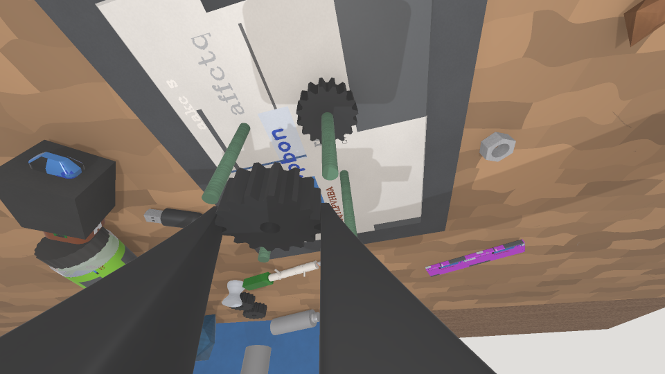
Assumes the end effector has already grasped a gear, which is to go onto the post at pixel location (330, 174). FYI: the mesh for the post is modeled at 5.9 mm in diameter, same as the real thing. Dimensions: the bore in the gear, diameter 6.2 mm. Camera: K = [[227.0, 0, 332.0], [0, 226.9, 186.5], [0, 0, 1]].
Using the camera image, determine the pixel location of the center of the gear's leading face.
(275, 196)
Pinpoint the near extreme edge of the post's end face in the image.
(331, 167)
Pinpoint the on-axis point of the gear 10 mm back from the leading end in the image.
(271, 221)
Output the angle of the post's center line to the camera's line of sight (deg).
39.9
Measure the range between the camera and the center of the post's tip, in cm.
8.1 cm
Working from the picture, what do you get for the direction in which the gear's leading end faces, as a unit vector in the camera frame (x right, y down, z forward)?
[-0.03, -0.75, 0.66]
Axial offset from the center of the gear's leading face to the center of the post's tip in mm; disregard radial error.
8.1 mm
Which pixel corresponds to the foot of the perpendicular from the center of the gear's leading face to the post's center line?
(331, 190)
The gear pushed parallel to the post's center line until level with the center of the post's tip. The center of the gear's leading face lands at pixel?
(278, 180)
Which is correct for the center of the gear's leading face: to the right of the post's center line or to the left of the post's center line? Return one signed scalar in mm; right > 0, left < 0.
-18.1
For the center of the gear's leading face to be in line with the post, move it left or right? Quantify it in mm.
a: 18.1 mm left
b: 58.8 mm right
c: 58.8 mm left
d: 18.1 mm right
d
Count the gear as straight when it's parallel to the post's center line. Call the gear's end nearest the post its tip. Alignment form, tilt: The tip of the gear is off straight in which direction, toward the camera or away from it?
The tip is off straight by 5.3° toward the camera.
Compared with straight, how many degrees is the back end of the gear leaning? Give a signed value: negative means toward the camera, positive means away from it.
+5.3°
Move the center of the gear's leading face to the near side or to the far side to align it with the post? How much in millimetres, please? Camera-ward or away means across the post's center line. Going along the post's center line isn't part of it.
4.7 mm to the near side
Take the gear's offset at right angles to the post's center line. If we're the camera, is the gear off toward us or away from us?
away from us
